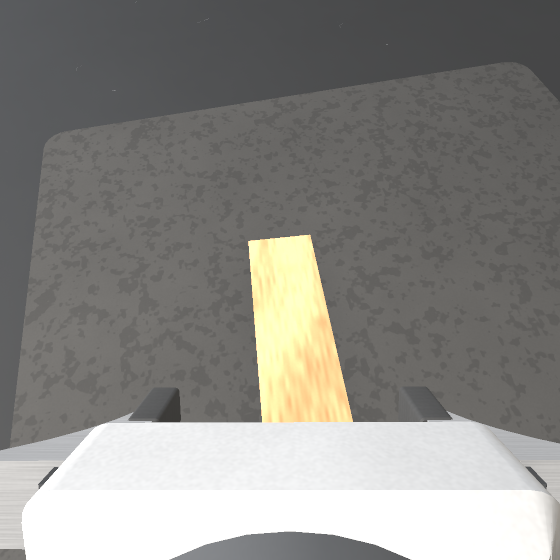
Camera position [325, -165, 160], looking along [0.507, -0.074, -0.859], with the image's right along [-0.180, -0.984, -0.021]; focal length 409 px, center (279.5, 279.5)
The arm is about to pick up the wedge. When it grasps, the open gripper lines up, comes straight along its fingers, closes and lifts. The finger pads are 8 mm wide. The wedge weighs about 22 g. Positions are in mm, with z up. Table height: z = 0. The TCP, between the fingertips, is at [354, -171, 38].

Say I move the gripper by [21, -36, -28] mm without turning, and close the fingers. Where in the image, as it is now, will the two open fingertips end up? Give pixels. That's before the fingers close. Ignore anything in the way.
[285, 350] and [452, 349]

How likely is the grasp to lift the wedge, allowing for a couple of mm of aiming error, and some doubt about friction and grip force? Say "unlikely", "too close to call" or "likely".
unlikely

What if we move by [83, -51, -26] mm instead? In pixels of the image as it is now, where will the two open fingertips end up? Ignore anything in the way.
[294, 219] and [433, 217]

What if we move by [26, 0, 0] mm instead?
[176, 326] and [372, 325]
